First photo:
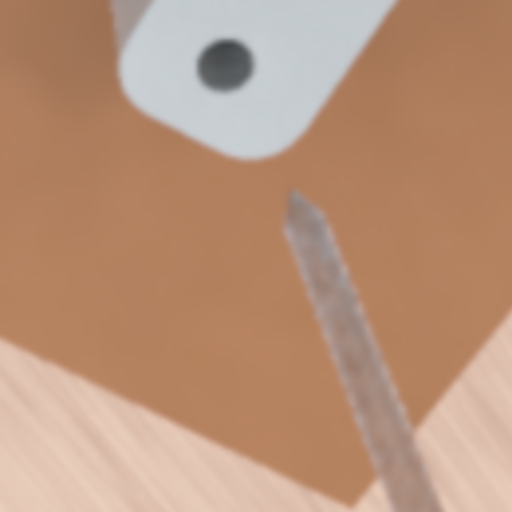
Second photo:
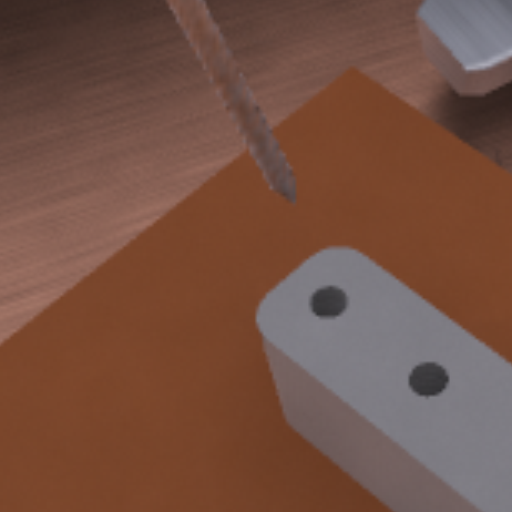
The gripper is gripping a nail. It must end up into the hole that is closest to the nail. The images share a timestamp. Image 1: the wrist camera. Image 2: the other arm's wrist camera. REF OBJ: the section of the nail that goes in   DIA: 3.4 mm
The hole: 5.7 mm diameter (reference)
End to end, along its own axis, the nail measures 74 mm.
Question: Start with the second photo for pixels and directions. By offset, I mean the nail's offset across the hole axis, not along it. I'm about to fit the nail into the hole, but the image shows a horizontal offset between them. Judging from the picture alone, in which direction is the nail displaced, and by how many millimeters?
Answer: Left, 1.8 mm.

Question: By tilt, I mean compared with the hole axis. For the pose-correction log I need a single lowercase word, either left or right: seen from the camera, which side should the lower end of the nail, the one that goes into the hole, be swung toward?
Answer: left

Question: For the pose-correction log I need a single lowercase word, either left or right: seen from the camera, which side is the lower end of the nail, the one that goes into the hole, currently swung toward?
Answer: right

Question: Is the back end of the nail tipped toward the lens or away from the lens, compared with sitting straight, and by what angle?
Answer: Toward the lens, 2°

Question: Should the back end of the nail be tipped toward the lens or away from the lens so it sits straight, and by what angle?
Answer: Away from the lens, 2°

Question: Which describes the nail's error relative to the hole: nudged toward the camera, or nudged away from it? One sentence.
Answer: It's nudged toward the camera.

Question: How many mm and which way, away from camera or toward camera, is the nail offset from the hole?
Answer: 2.8 mm toward the camera.
